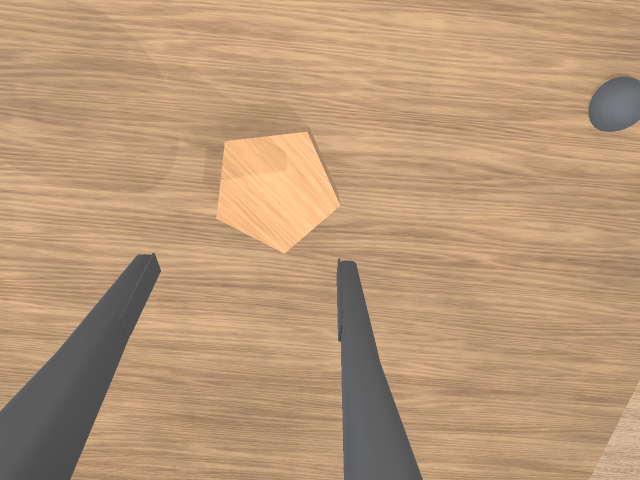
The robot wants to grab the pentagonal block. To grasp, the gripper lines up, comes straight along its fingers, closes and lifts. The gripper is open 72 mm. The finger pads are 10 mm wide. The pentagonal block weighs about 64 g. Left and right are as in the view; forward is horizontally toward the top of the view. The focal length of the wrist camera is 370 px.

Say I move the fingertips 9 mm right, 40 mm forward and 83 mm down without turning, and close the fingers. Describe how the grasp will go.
It's held firmly, and lifts cleanly.
